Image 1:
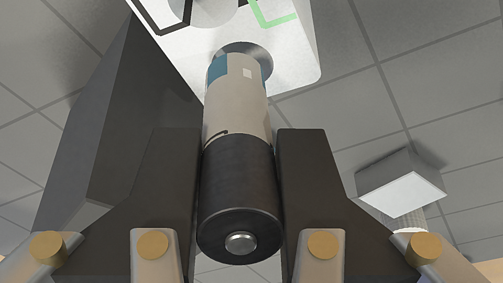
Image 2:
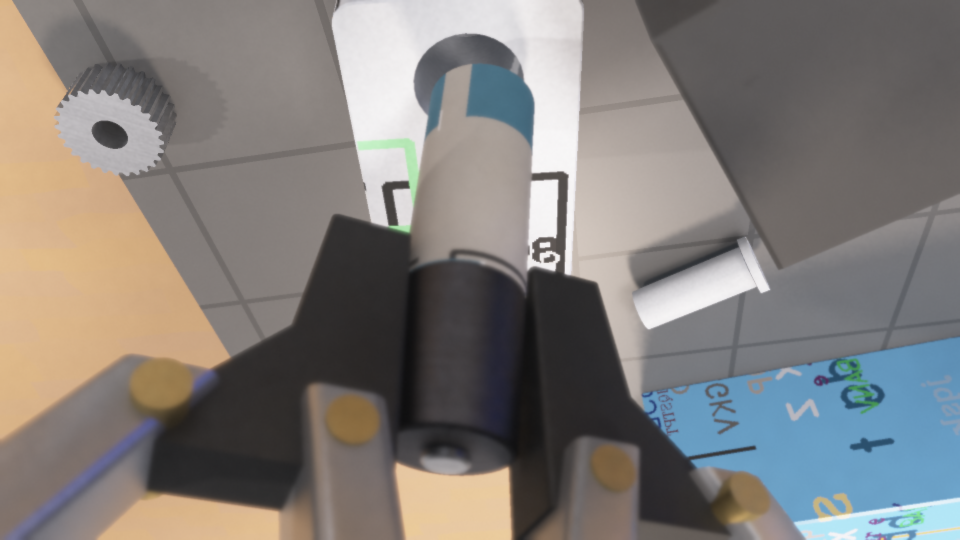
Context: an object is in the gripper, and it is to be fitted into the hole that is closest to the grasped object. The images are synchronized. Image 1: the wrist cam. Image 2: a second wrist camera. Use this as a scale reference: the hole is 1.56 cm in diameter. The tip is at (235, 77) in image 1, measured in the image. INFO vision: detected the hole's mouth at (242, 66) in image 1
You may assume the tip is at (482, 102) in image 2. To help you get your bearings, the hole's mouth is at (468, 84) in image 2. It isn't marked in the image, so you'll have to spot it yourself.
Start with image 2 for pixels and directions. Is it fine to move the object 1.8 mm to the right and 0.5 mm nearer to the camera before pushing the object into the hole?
Not yet. That move goes the wrong way. Tilt the object's tail end 7° to the right and 11° nearer to the camera, pivoting on its tip. Shift the object 1.8 mm to the left and 0.5 mm nearer to the camera. Then push it straight in.
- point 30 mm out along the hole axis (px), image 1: (242, 163)
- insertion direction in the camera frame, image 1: [-0.01, -0.78, 0.63]
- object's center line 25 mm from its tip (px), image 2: (467, 250)
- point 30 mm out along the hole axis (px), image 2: (475, 226)
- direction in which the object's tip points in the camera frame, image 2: [0.07, -0.83, 0.56]
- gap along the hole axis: 3.9 mm
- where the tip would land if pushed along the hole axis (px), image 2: (481, 87)
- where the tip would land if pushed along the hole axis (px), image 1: (235, 67)
